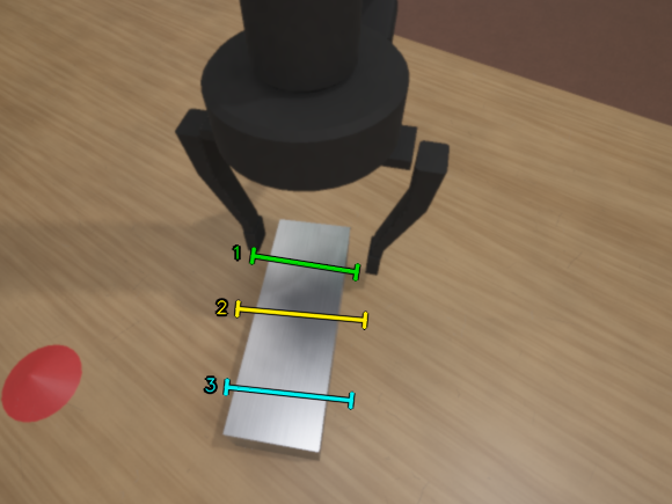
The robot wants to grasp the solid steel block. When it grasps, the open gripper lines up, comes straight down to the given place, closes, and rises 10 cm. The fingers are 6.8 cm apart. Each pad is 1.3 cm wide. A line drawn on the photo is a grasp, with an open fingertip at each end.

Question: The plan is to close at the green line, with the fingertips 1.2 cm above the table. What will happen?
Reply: It swings in the fingers, since they grip too far from its center of mass.
